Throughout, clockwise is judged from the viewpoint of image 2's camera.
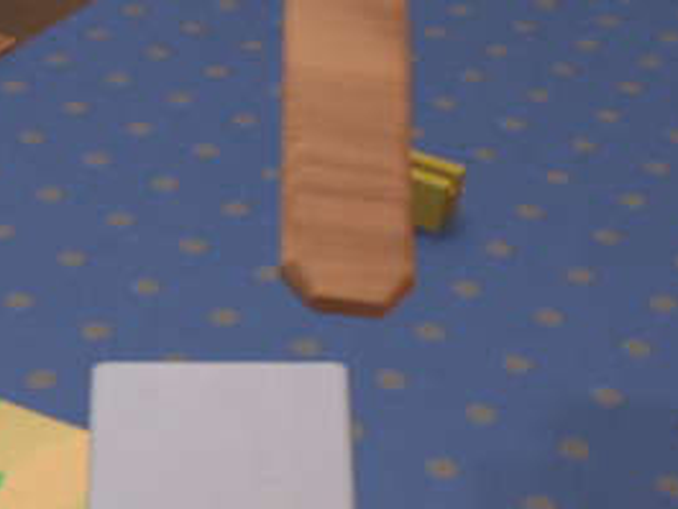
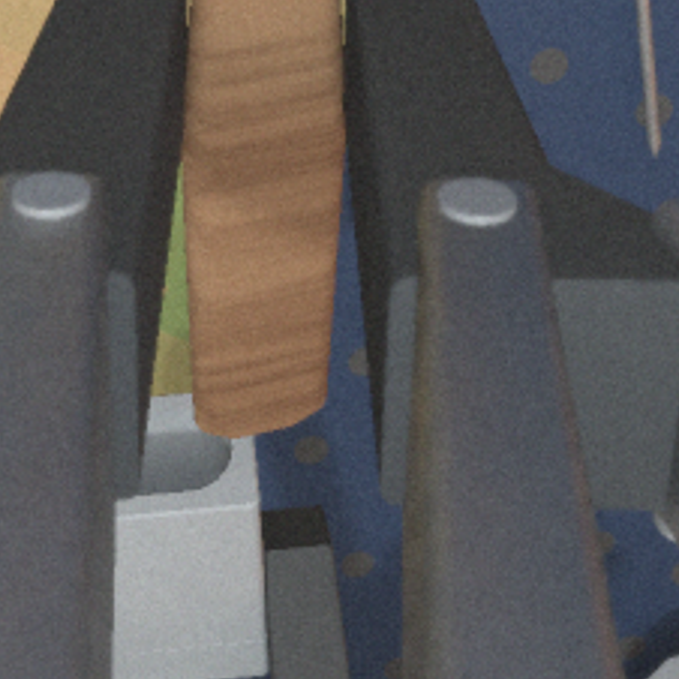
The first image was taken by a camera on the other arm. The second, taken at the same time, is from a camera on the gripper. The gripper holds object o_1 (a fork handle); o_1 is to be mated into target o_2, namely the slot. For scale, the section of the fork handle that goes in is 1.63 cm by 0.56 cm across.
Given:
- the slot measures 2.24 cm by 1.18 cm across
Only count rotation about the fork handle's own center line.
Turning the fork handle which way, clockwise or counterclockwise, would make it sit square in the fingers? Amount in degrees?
clockwise, 15.6°
